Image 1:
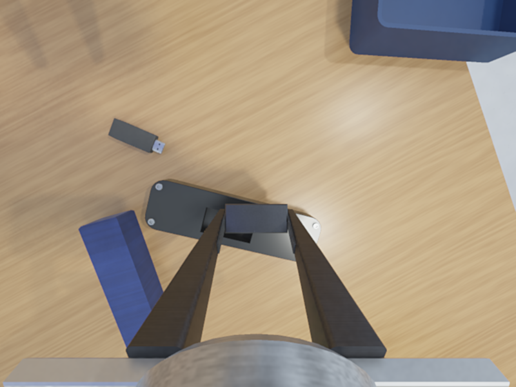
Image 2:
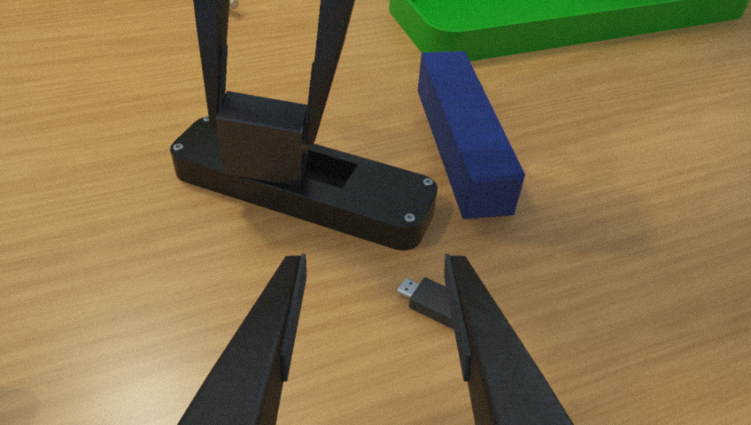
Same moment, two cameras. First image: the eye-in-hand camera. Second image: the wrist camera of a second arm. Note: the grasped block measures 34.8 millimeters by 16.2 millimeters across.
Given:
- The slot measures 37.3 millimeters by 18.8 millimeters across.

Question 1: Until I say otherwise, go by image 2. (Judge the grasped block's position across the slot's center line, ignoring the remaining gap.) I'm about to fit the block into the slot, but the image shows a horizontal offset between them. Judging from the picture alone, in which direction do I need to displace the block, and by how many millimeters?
Right, 21 mm.

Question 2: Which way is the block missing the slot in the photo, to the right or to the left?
It's missing it to the left.

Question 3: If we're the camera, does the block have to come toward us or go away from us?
away from us

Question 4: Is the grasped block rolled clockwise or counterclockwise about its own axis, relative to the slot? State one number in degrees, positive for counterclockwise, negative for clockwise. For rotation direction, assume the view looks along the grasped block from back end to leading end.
+15

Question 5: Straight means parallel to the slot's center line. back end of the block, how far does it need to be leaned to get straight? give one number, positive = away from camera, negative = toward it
+11°
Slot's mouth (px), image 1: (228, 225)
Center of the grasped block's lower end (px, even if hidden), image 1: (256, 215)
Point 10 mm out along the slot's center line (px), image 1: (228, 229)
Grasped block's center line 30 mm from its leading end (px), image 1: (256, 217)
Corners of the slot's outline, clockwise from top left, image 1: (206, 207), (256, 219), (250, 243), (199, 232)
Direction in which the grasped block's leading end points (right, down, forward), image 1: [0.00, 0.04, 1.00]
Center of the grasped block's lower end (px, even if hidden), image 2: (266, 167)
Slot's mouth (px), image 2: (313, 165)
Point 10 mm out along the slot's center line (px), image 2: (312, 148)
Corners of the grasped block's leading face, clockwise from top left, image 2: (234, 148), (306, 161), (299, 186), (225, 173)
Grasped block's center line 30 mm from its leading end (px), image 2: (264, 121)
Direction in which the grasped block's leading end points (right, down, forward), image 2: [-0.11, 0.58, 0.81]
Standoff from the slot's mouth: 3 mm
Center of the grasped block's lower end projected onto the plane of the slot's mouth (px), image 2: (267, 172)
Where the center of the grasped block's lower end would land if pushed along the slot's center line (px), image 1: (255, 214)

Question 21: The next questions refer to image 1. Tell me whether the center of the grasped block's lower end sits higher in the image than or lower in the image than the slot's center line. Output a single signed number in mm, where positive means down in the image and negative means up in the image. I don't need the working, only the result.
-8

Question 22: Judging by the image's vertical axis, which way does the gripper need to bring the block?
Down
